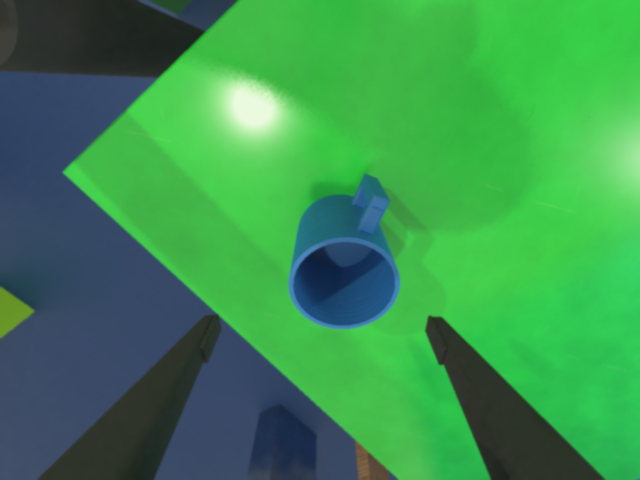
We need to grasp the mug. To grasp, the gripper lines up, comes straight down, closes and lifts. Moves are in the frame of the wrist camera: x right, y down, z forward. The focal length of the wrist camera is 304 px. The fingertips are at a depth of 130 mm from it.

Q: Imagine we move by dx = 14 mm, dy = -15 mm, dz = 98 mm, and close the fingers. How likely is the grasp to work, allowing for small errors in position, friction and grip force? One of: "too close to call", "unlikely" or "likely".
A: too close to call

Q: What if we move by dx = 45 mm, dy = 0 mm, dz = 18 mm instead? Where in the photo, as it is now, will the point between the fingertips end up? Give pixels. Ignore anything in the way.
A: (415, 312)

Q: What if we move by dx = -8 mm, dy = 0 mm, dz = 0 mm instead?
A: (303, 322)

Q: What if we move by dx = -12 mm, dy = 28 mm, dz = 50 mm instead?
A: (301, 346)

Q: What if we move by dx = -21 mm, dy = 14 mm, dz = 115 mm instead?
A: (294, 300)

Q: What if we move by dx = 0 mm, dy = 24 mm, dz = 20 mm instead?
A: (322, 359)

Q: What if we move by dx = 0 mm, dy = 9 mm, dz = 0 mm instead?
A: (322, 344)

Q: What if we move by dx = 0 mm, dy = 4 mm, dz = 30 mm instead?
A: (322, 314)
